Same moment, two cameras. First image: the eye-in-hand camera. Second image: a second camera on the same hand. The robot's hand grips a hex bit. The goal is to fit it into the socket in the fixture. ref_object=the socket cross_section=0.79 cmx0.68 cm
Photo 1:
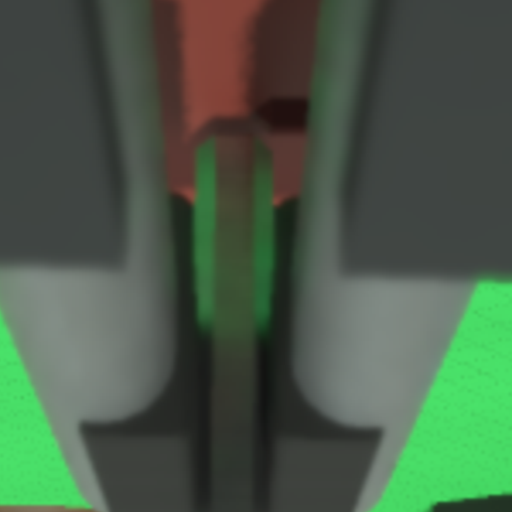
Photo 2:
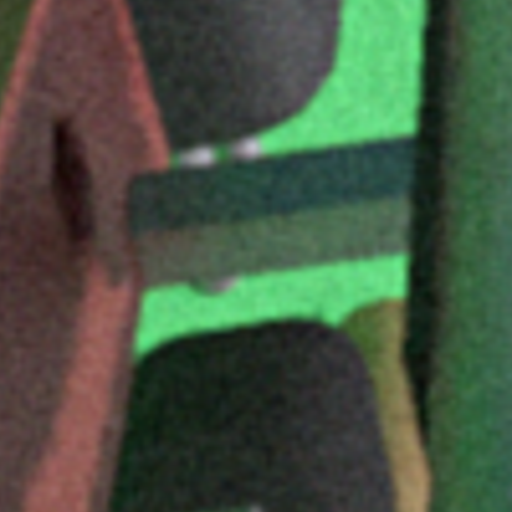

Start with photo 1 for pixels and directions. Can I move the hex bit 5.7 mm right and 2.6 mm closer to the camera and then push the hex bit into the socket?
Yes. It's already straight, so go ahead.
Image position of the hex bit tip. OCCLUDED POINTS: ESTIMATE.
(235, 146)
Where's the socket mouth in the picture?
(293, 116)
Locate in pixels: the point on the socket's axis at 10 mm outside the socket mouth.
(295, 216)
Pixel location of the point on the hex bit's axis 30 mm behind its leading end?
(232, 447)
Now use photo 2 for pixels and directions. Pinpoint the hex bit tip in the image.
(139, 231)
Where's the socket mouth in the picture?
(73, 182)
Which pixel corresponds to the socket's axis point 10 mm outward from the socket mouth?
(256, 150)
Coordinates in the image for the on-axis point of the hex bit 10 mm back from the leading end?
(315, 206)
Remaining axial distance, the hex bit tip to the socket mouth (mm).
1.9 mm
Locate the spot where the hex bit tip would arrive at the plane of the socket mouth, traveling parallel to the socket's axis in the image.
(106, 236)
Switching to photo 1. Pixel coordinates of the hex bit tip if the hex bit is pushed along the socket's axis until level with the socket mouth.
(234, 128)
